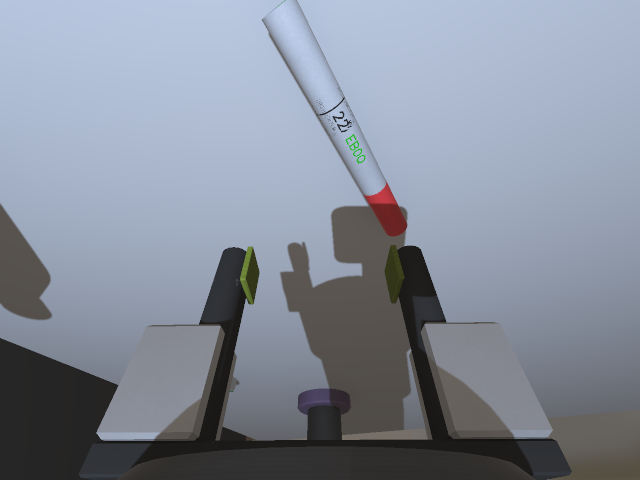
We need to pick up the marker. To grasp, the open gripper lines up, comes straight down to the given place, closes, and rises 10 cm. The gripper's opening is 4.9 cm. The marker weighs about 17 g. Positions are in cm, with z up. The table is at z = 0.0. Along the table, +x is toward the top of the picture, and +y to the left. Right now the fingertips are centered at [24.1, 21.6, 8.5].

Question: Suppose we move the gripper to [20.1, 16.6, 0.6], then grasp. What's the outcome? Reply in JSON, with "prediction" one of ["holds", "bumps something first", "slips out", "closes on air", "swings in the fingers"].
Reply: {"prediction": "holds"}

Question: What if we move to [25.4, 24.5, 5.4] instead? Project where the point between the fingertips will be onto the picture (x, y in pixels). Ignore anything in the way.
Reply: [252, 183]

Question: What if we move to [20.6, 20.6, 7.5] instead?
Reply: [341, 290]

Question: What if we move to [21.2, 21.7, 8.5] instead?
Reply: [318, 302]
